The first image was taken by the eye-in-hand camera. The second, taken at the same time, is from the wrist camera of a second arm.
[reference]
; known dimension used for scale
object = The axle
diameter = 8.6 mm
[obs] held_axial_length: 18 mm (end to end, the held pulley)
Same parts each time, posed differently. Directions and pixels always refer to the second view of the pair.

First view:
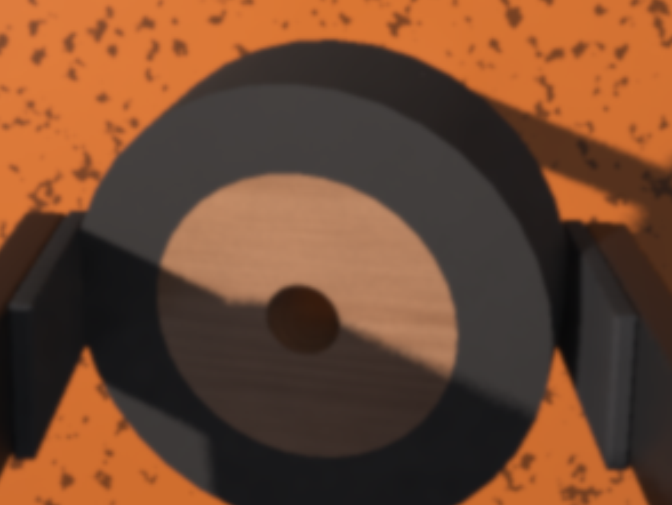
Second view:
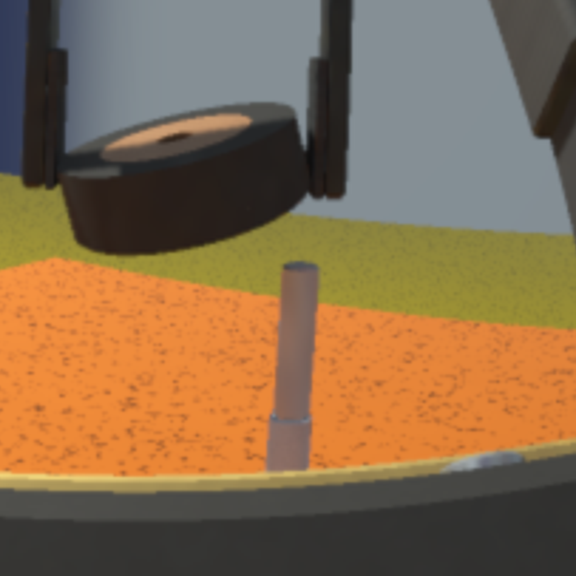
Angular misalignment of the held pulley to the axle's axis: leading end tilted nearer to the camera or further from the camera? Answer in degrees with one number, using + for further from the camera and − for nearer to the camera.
8
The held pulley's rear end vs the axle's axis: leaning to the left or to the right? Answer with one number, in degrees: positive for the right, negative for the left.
-15
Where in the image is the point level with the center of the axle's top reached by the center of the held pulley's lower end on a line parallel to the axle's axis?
(190, 254)
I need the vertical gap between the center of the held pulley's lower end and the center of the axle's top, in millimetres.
10 mm

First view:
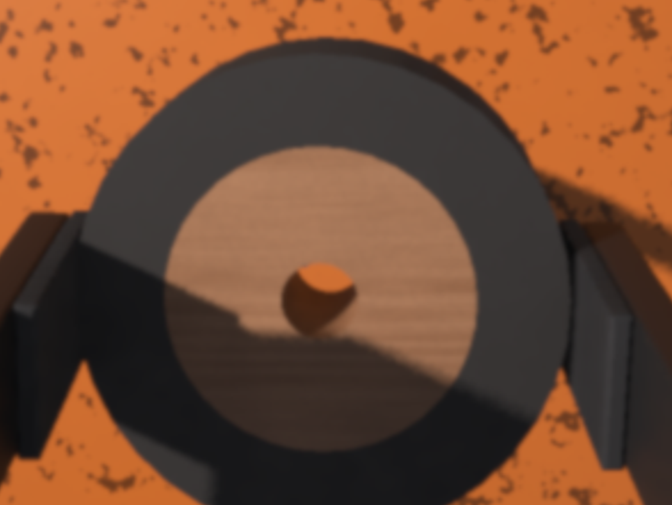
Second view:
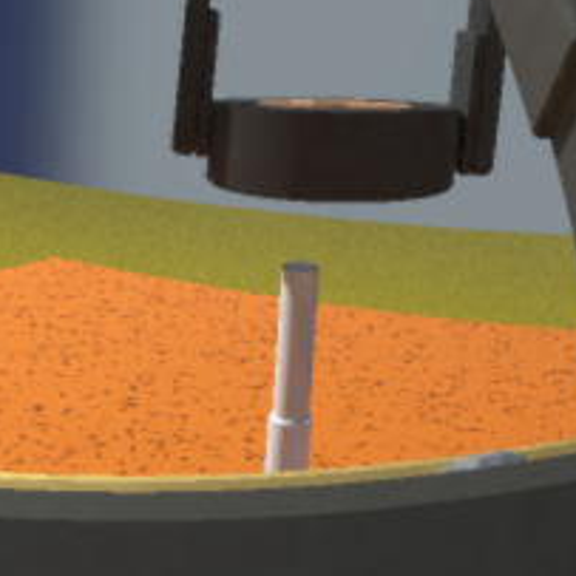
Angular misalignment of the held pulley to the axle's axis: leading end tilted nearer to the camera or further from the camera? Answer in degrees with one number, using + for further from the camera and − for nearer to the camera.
0
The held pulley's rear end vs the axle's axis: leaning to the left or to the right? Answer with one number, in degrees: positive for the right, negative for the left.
0
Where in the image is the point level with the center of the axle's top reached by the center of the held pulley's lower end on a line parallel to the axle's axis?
(325, 262)
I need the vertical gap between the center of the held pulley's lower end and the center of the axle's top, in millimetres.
19 mm

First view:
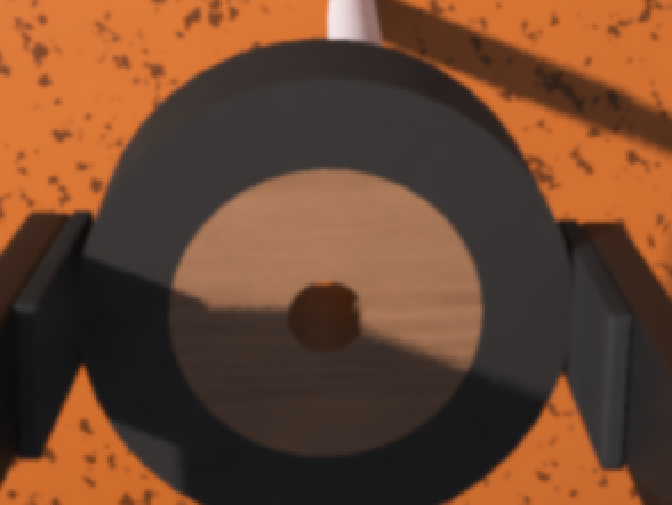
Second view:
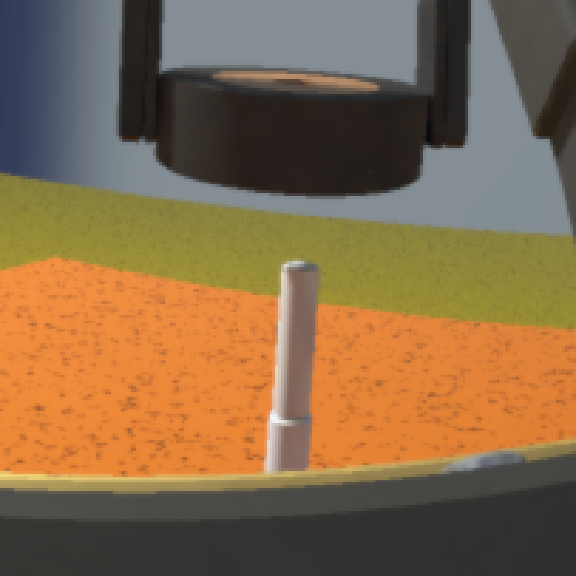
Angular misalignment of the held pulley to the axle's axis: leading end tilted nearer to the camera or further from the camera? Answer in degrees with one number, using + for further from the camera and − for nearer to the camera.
4
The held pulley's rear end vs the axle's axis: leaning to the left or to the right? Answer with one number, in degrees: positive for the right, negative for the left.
3
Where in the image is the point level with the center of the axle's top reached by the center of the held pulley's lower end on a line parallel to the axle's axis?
(282, 276)
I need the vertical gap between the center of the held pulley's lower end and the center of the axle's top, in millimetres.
24 mm

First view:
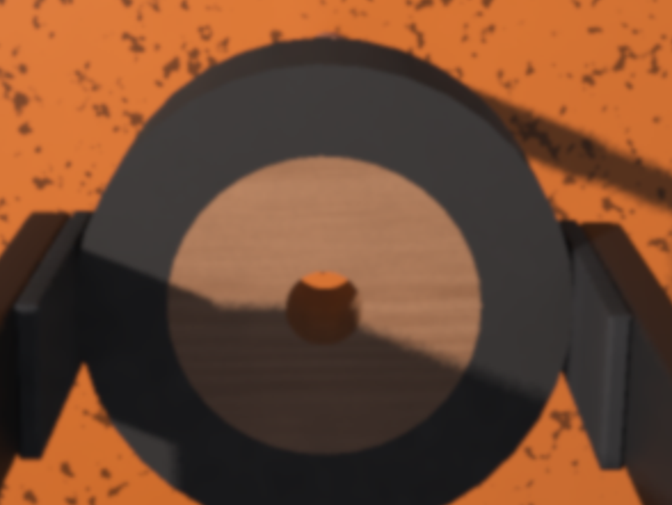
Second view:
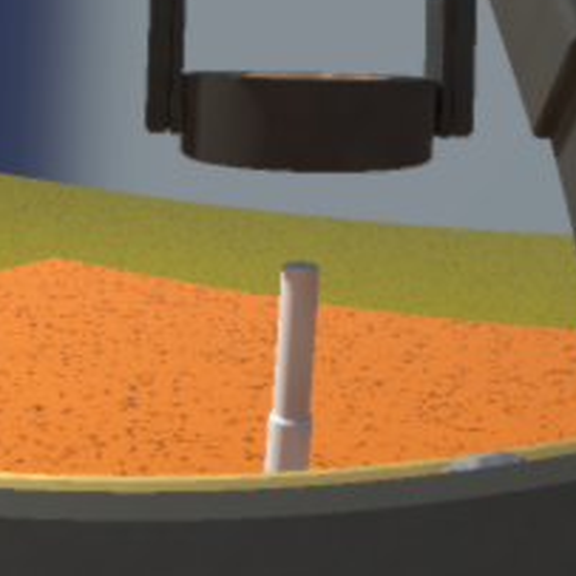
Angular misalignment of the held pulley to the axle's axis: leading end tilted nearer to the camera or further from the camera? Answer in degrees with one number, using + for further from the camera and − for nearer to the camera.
0
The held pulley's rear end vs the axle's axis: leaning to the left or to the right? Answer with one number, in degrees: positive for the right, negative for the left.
0
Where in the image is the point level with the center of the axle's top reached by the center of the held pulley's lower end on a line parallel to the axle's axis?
(300, 265)
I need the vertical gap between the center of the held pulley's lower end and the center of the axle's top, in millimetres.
25 mm

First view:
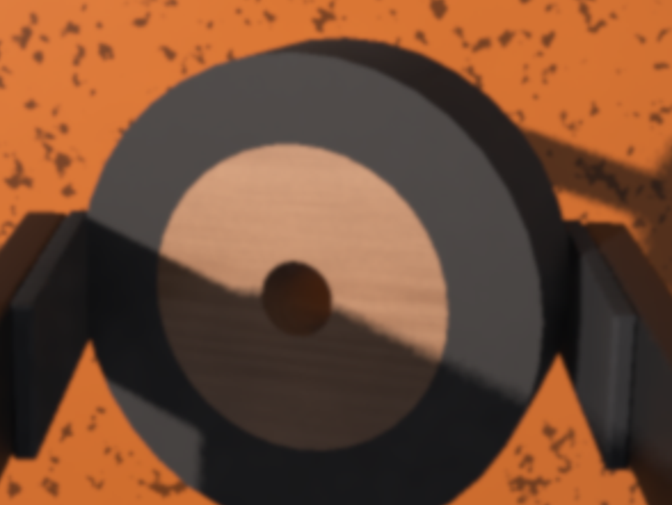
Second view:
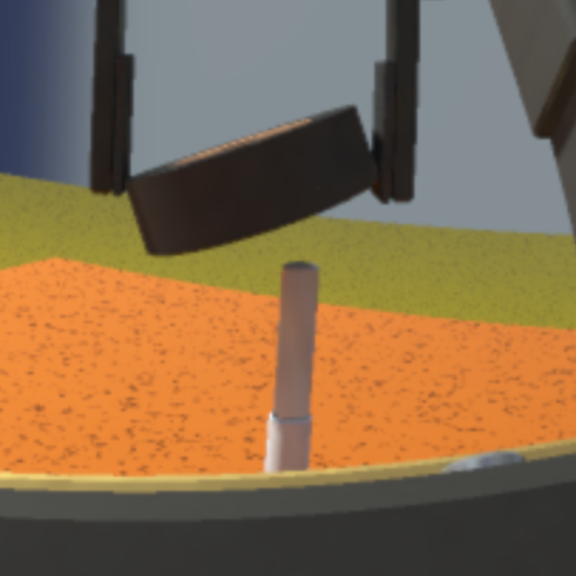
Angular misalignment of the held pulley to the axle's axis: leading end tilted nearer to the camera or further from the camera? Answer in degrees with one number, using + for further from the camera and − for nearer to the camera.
-2
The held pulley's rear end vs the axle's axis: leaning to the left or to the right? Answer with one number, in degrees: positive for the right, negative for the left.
-20
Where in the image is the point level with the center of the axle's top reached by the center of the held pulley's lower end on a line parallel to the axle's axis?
(261, 257)
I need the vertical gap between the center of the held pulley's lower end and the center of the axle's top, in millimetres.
10 mm
